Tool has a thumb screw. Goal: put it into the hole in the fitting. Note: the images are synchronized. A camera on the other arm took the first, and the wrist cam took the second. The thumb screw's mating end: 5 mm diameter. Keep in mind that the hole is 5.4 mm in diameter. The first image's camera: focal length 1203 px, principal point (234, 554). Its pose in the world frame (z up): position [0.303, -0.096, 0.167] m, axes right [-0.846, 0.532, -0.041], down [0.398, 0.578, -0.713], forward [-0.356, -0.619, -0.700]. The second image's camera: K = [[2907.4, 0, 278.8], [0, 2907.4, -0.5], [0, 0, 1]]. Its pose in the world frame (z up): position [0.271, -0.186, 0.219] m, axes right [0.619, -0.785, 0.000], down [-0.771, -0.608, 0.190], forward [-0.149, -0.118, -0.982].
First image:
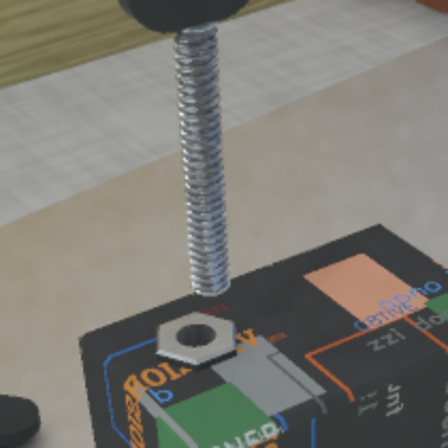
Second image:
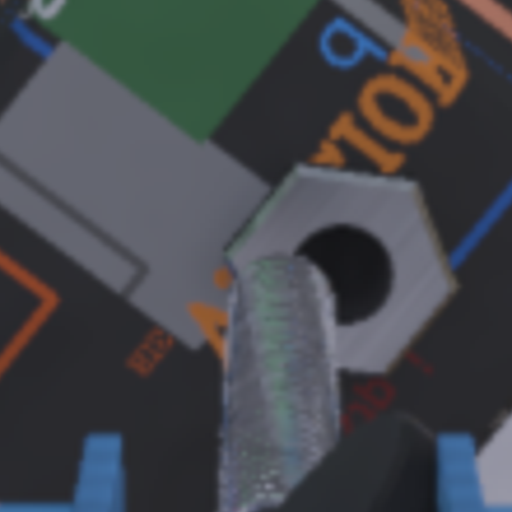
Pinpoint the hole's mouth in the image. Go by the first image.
(195, 335)
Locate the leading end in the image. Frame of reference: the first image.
(210, 286)
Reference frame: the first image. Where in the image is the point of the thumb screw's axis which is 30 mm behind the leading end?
(195, 44)
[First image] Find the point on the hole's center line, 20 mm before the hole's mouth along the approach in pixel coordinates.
(185, 195)
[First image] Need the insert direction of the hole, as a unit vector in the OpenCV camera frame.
[0.04, 0.71, 0.70]
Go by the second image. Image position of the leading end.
(280, 301)
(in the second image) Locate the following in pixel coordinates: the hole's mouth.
(341, 275)
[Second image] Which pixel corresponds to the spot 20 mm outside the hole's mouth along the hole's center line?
(350, 404)
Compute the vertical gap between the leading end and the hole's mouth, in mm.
8.7 mm
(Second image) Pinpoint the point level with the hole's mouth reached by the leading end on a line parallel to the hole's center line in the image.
(280, 251)
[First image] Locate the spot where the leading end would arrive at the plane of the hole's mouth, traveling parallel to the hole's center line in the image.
(214, 344)
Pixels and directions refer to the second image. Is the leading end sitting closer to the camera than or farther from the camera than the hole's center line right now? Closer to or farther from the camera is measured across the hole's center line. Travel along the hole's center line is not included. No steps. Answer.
closer
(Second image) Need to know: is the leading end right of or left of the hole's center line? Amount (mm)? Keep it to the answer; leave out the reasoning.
left, 3.0 mm
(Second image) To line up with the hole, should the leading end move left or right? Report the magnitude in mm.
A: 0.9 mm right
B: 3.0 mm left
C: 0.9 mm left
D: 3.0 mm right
D
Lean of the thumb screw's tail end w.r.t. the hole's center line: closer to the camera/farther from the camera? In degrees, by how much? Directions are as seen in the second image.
0°
